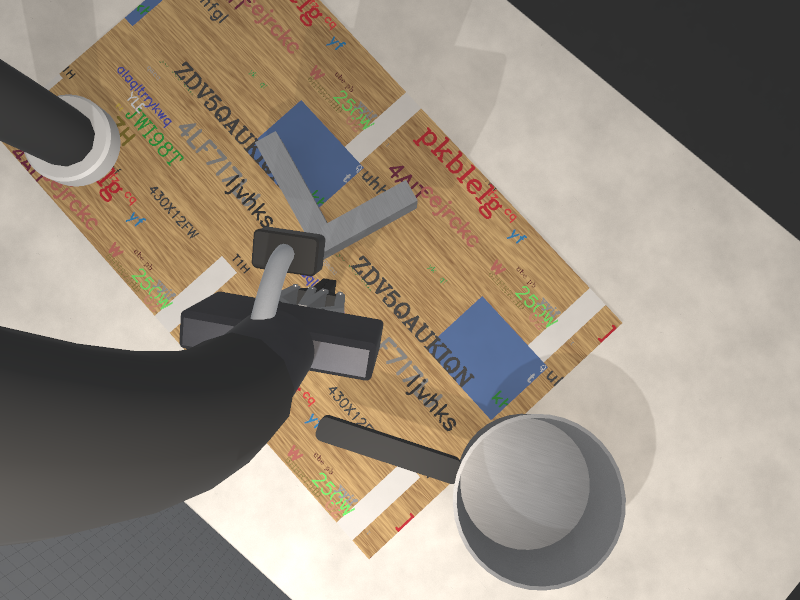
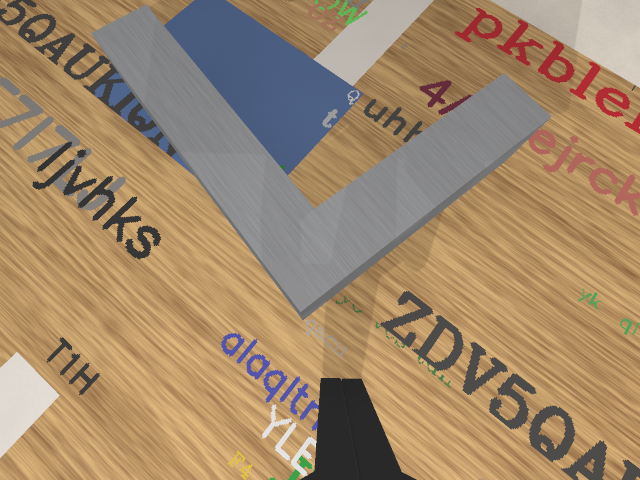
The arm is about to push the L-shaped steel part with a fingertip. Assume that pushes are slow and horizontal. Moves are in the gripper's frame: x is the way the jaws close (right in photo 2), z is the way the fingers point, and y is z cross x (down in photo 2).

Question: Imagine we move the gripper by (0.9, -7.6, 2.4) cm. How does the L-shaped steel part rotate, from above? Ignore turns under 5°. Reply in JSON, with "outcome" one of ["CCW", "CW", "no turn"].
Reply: {"outcome": "CCW"}

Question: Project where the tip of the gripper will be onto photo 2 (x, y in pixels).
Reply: (366, 177)

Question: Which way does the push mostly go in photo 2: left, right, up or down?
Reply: up

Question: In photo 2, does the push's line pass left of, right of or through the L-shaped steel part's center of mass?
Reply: Right of it
